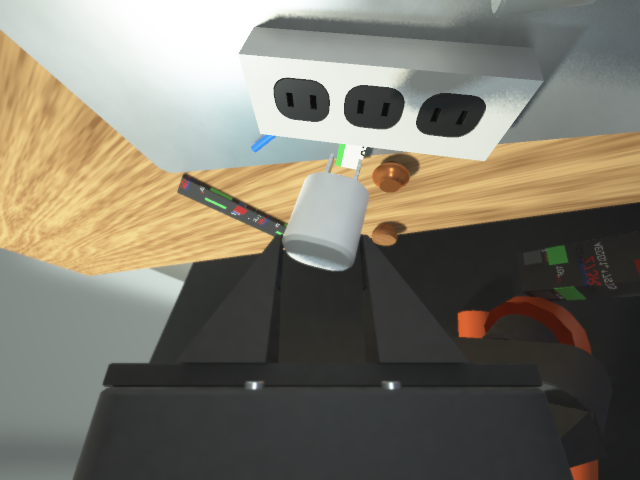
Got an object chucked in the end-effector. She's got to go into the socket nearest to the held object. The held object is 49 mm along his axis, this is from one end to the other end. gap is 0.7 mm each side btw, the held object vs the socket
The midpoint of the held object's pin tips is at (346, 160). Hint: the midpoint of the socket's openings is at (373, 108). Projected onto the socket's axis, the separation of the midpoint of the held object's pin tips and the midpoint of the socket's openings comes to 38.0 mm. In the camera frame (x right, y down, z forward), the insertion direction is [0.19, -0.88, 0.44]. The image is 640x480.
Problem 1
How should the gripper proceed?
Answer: Tilt the object's tail end 4° right, pivoting on its tip. Shift the object 8.3 mm right and 0.5 mm farther from the camera. Then slide it straight in.

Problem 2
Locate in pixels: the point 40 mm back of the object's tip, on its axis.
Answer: (322, 236)

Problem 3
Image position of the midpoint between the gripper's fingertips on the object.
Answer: (321, 236)

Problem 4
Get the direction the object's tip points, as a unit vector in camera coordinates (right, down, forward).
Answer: [0.27, -0.86, 0.44]

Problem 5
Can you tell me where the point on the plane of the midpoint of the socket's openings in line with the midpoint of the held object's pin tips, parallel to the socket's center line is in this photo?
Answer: (357, 105)
